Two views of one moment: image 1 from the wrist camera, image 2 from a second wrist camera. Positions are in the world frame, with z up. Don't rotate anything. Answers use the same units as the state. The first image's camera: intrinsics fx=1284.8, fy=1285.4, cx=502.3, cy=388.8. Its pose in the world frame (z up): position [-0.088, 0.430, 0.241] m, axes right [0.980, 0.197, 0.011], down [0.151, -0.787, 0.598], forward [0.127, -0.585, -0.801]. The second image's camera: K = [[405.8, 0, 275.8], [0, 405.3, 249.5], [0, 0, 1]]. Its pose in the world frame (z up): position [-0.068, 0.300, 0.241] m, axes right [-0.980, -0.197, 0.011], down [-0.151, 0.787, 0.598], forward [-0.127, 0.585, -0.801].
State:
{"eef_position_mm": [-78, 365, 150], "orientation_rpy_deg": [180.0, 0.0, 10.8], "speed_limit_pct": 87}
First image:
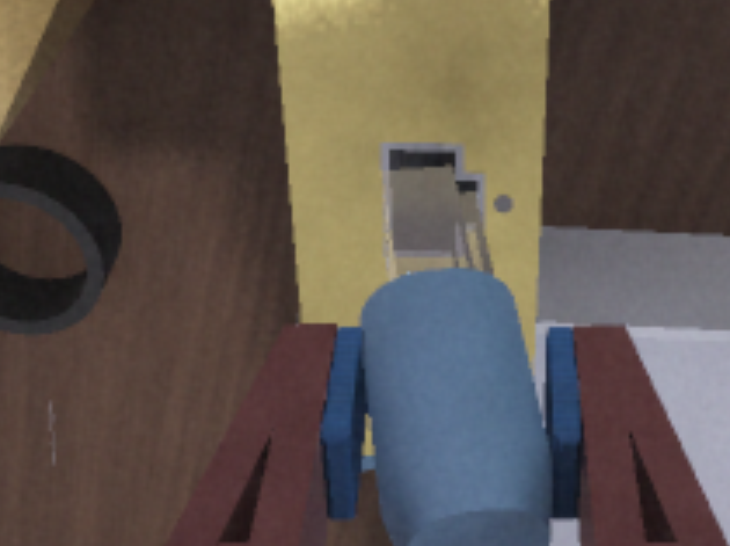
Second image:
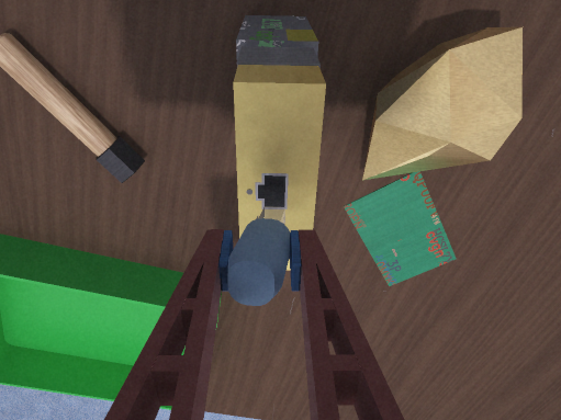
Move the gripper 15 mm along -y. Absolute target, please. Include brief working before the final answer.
Now at [-78, 365, 150]
Move by [0, -15, 0]
x: -78 + 0 = -78
y: 365 - 15 = 350
z: 150 + 0 = 150
Final answer: [-78, 350, 150]
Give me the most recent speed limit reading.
87%
